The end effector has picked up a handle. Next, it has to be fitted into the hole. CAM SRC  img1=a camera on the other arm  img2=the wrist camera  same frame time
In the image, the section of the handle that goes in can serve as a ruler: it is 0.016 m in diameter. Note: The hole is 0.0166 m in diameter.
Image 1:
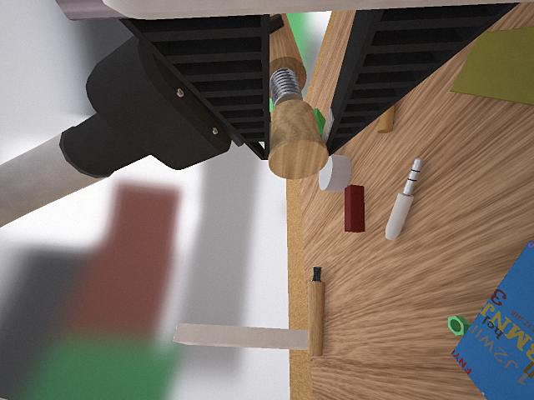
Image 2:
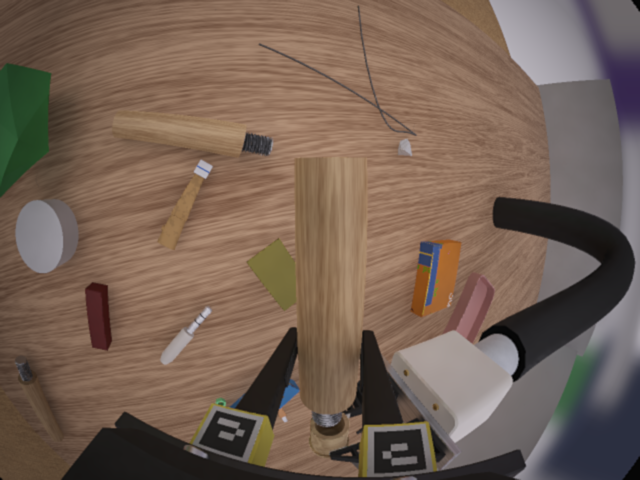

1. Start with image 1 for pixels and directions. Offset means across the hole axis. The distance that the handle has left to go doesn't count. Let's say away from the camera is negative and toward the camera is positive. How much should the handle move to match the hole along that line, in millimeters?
+1.7 mm
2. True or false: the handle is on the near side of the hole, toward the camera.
False
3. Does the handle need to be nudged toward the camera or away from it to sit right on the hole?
Toward it
